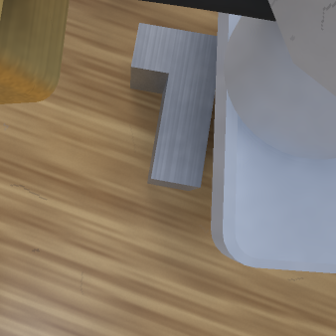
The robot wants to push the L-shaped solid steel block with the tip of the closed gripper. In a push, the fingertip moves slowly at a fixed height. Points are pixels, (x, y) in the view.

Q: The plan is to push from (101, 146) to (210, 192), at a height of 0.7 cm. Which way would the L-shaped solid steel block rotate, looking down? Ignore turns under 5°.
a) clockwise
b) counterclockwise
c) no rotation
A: b
